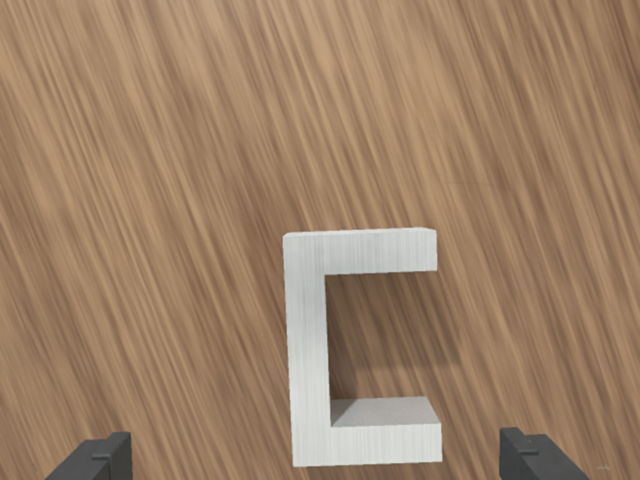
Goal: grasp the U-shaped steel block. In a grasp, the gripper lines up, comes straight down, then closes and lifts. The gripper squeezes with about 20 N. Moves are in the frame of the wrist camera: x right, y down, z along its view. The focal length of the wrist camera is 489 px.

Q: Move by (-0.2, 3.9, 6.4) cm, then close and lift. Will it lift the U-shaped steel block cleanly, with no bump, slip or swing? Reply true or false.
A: false

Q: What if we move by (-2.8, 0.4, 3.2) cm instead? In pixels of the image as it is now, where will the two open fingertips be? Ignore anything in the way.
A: (89, 428) and (388, 425)
